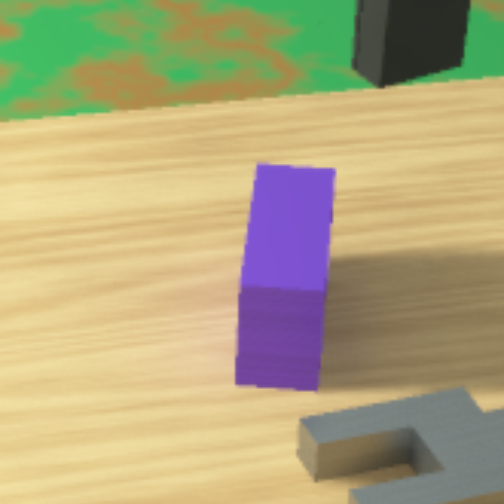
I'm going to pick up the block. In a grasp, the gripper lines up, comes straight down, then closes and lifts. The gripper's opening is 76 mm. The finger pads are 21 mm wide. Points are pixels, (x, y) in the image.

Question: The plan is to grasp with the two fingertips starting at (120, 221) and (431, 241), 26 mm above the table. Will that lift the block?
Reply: Yes.
